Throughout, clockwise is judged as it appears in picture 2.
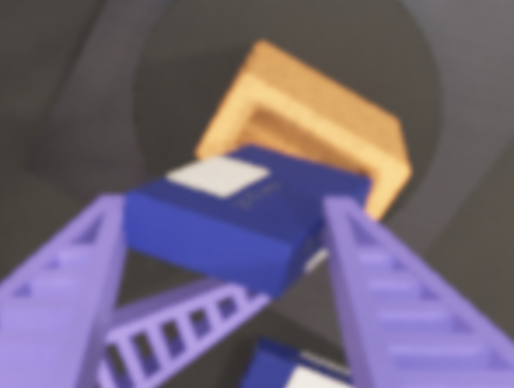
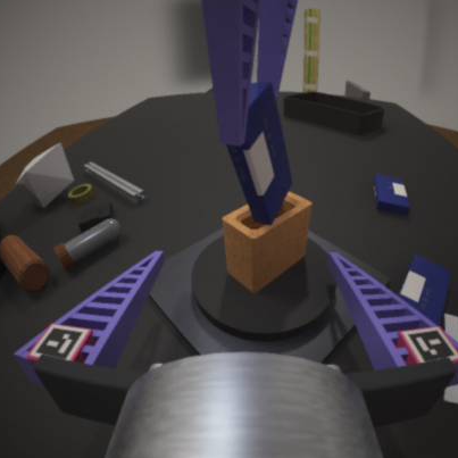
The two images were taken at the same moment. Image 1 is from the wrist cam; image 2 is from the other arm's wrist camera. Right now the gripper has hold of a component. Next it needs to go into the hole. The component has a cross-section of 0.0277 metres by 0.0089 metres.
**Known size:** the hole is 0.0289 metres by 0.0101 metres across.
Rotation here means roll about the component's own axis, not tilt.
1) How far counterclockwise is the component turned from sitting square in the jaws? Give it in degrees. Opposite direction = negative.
-12
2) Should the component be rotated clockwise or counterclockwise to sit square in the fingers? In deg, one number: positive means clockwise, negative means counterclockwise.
-12
